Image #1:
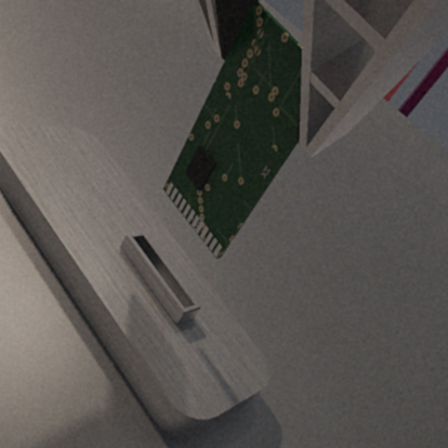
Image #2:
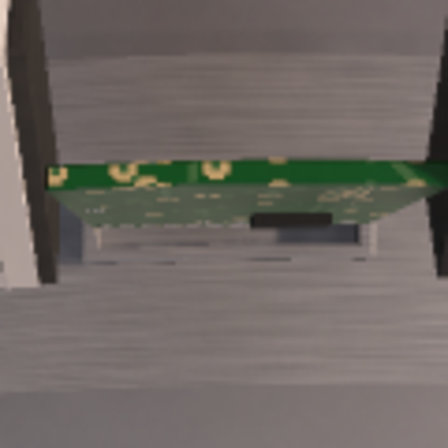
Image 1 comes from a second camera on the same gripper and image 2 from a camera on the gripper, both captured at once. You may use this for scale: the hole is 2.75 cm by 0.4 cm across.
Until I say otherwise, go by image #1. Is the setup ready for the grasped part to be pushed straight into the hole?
Yes. It's lined up and straight, so guide it straight in.
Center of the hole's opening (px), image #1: (163, 270)
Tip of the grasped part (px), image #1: (191, 223)
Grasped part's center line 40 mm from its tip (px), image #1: (269, 84)
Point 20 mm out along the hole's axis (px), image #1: (191, 220)
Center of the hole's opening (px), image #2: (228, 226)
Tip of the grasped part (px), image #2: (230, 216)
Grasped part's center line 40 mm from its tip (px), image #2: (244, 183)
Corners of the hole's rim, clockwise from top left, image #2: (95, 212), (360, 207), (361, 244), (96, 248)
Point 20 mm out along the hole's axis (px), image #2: (233, 215)
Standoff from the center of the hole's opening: 1.92 cm
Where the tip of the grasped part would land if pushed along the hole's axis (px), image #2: (225, 227)
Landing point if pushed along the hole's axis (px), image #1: (164, 271)
